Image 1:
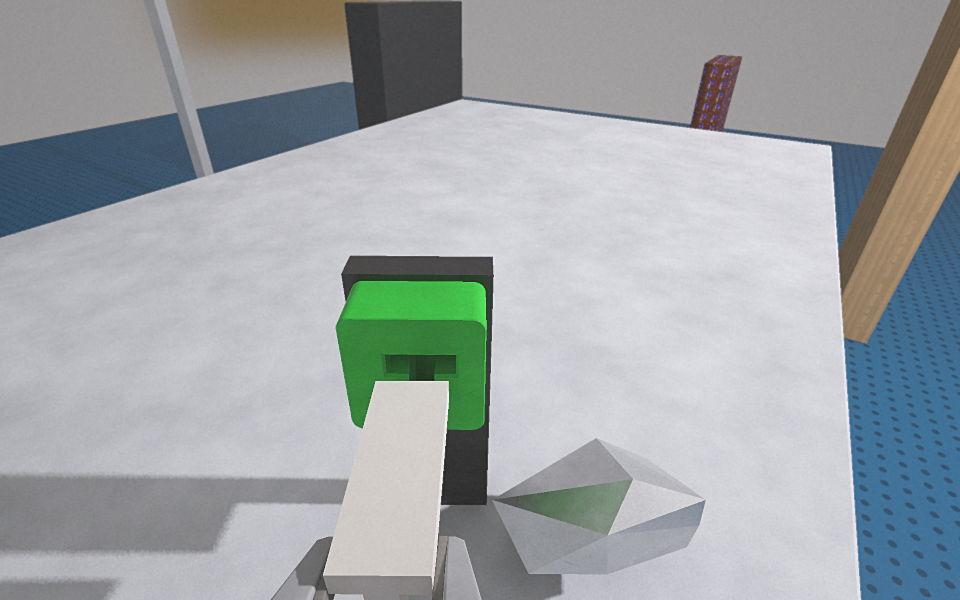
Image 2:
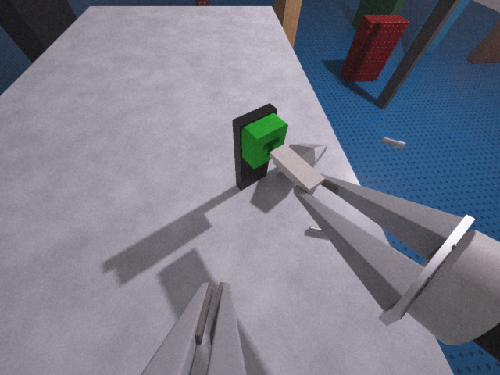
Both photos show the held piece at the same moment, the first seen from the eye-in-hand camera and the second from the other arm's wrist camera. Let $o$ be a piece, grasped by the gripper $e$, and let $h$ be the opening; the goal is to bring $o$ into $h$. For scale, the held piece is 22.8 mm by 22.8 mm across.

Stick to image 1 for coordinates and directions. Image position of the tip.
[414, 407]
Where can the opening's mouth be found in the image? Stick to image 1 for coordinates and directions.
[421, 383]
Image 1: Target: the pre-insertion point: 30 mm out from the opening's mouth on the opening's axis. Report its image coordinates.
[411, 453]
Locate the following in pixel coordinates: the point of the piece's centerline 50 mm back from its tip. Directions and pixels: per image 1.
[390, 557]
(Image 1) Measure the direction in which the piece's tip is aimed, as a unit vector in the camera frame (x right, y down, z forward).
[0.01, -0.53, 0.85]
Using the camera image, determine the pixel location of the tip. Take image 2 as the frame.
[276, 154]
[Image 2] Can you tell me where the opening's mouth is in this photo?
[271, 148]
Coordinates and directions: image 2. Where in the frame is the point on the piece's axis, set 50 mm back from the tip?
[306, 183]
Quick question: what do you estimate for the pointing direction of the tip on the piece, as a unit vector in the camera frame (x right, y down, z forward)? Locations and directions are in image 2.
[-0.59, -0.68, 0.43]
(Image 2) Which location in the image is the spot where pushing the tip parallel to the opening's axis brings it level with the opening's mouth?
[270, 149]
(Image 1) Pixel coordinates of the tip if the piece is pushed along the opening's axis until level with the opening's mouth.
[417, 384]
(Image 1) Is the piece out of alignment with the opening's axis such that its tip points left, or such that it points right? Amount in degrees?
0°
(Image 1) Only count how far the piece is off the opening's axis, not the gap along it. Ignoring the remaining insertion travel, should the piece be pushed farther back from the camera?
No.
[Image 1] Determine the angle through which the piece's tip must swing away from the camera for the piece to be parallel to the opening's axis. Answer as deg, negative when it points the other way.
0
